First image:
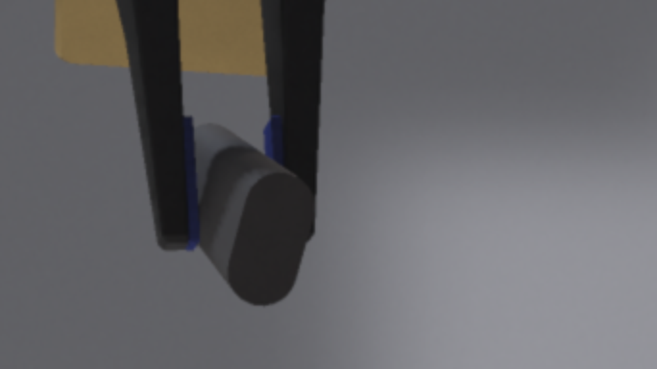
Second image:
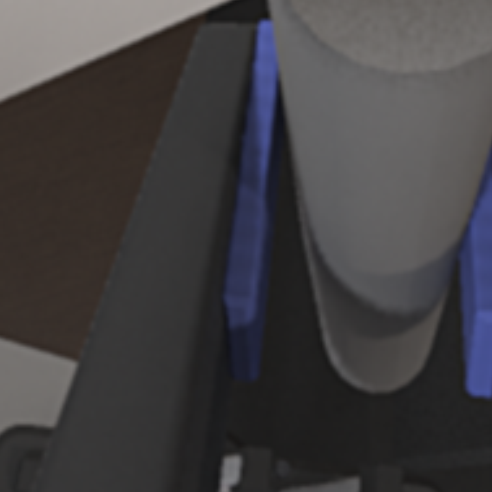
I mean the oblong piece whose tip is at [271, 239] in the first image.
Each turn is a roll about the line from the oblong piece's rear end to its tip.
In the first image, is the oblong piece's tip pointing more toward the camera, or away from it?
Toward
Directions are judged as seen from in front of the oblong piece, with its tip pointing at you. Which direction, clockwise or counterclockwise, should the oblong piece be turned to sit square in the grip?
Counterclockwise
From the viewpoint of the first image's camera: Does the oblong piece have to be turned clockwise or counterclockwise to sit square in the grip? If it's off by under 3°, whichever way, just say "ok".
Counterclockwise
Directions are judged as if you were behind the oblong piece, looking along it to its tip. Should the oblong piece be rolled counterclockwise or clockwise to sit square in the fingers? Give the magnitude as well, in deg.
Clockwise, 16°
